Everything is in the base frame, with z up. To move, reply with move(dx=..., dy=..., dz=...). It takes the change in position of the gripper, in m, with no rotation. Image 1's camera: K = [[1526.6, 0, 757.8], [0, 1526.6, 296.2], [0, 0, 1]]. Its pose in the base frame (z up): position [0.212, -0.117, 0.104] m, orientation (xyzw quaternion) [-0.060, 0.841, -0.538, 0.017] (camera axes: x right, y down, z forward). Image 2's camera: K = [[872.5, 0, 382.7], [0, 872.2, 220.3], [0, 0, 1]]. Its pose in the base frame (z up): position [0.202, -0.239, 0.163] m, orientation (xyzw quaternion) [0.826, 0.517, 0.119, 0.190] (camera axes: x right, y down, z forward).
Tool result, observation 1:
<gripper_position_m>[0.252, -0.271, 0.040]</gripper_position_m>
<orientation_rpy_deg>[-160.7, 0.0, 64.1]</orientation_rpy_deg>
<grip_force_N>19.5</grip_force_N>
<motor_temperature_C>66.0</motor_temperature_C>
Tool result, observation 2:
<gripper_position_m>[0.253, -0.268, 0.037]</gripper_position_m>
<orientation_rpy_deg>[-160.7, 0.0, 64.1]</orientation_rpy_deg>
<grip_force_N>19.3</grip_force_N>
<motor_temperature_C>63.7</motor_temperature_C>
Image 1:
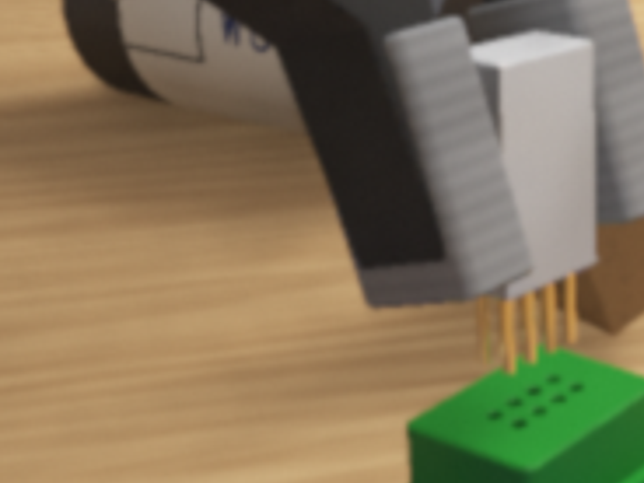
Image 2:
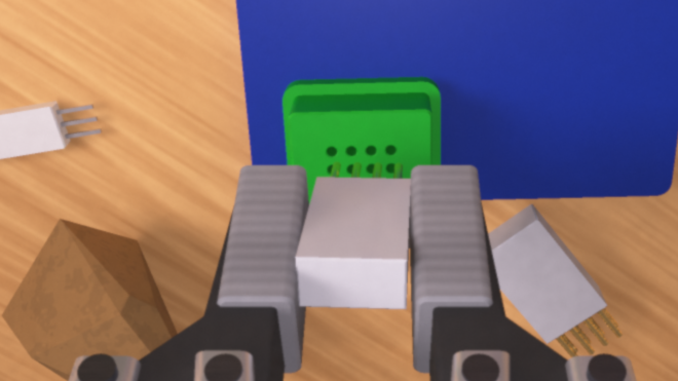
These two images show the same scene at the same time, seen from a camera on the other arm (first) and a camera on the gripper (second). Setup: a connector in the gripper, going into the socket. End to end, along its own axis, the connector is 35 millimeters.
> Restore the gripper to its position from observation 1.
move(dx=-0.001, dy=-0.003, dz=0.003)
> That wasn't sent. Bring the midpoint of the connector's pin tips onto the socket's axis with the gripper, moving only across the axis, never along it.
move(dx=0.000, dy=-0.001, dz=0.000)
